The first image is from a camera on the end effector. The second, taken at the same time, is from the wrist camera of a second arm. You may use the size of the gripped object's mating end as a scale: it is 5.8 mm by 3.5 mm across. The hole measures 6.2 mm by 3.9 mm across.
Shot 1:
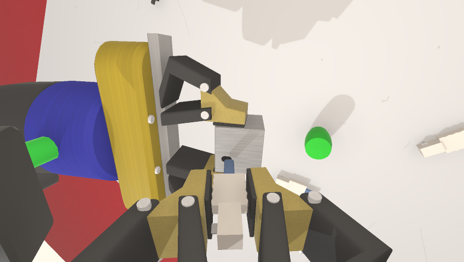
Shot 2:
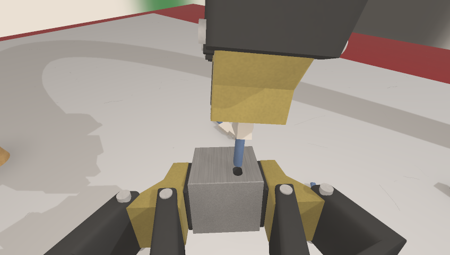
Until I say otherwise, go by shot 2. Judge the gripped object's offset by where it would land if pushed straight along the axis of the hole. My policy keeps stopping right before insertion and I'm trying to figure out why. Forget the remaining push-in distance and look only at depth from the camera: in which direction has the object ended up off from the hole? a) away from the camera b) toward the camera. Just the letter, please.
a
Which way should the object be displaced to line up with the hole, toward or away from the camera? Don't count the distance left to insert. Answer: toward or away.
toward
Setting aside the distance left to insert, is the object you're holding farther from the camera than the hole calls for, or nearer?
Farther
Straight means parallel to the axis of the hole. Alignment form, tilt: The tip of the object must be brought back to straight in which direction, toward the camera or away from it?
The tip must be brought back 7° away from the camera.
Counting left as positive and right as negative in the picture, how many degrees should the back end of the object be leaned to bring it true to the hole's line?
5°
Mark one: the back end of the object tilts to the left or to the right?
right
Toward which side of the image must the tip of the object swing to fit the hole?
Right
